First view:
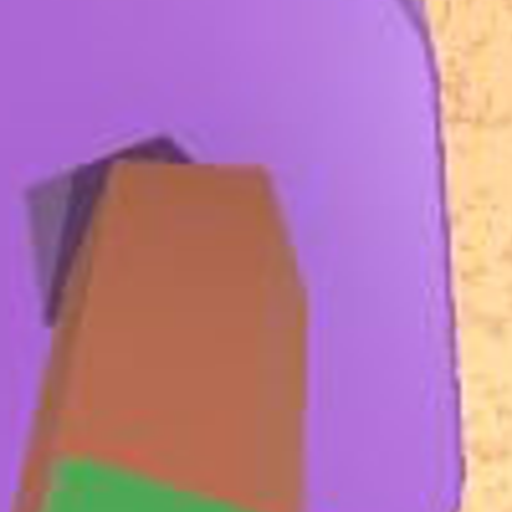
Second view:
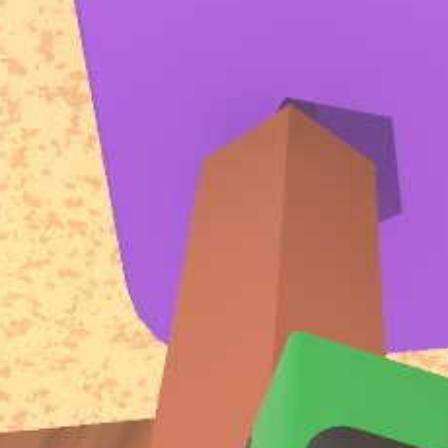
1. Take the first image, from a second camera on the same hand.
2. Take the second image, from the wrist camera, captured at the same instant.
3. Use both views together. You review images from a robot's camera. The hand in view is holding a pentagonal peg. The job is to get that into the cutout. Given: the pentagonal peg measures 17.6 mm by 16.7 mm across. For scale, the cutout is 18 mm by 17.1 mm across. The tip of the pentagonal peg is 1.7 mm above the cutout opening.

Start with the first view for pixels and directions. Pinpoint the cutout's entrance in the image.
x=139, y=248
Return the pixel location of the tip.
x=187, y=255
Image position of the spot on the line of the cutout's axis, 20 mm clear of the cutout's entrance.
x=121, y=392
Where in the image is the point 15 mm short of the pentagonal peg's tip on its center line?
x=174, y=361
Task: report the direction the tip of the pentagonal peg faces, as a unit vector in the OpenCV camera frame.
[0.03, -0.36, 0.93]
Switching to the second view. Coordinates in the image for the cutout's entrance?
x=324, y=173
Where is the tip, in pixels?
x=288, y=184
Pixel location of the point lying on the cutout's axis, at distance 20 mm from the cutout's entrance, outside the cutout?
x=317, y=270
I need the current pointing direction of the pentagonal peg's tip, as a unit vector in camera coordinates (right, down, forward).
[-0.06, -0.35, 0.94]
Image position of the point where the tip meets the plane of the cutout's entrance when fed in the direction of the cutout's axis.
x=289, y=177
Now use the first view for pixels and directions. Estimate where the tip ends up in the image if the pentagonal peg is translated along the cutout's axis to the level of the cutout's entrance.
x=188, y=244
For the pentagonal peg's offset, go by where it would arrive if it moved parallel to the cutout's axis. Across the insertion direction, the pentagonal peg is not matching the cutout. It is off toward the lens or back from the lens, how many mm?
Toward the lens, 1 mm.
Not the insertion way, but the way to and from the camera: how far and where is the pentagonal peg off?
1 mm too close to the camera
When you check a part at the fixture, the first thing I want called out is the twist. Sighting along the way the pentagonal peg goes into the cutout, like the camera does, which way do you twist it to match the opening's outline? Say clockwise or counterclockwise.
counterclockwise
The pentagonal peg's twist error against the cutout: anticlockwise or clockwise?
The twist error is clockwise.
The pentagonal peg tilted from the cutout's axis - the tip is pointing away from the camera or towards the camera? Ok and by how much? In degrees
0°
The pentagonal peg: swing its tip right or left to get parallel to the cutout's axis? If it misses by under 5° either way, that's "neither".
neither
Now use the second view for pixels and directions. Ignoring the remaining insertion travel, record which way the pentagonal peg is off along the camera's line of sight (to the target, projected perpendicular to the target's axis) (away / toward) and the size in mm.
Away, 1 mm
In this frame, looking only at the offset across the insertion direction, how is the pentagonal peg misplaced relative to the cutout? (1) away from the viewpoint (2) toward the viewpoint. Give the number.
1
